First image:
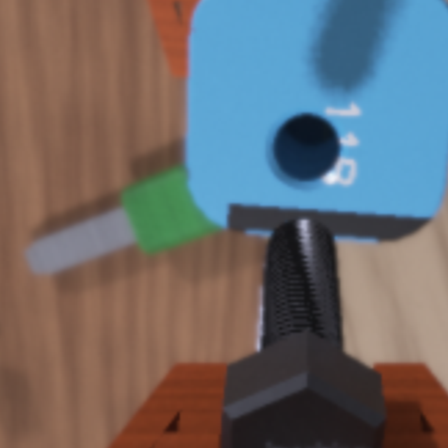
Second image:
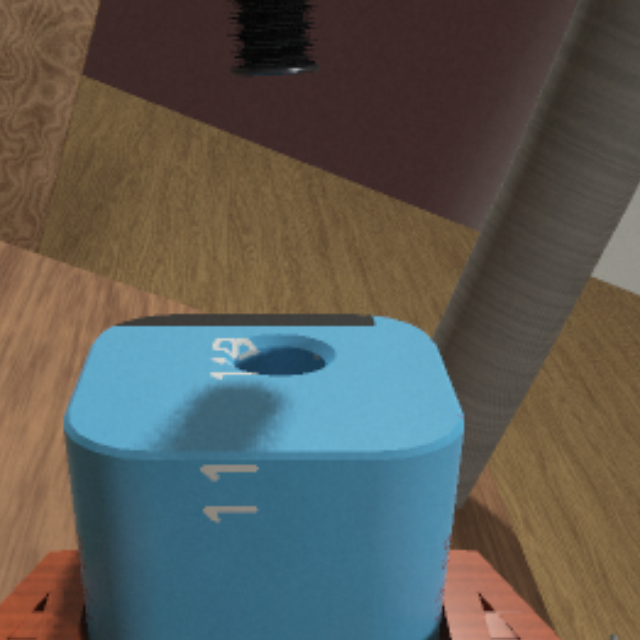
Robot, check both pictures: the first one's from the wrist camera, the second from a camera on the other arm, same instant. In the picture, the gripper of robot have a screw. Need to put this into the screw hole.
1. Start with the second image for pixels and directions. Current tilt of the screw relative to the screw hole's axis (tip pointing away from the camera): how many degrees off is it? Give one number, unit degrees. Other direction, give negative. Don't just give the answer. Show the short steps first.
If it were straight, the screw would be seen about 83° from end-on
It's seen about 88° from end-on
Its back end leans 88 - 83 = 5° farther from the camera, so its tip points closer to the camera
Answer: -5

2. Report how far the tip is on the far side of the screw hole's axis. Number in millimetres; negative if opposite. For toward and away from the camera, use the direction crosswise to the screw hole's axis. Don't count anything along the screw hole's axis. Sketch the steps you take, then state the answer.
Tip at [274, 73], screw hole at [279, 353]
Gap along the axis ≈ 22.3 mm
Pushed straight in, it lands at [273, 329]
Its miss has a component of 24.8 px farther from the camera
Scale that way ≈ 3.81 px/mm
Offset = 24.8 / 3.81 = 6.5 mm
Answer: 6.5
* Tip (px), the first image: [300, 251]
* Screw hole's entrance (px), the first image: [306, 149]
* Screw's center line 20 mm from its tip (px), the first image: [301, 331]
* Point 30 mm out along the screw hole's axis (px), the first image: [297, 209]
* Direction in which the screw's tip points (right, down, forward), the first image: [0.02, -0.52, 0.85]
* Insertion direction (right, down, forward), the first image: [0.06, -0.43, 0.90]
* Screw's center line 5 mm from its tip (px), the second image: [272, 5]
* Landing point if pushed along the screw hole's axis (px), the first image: [307, 201]
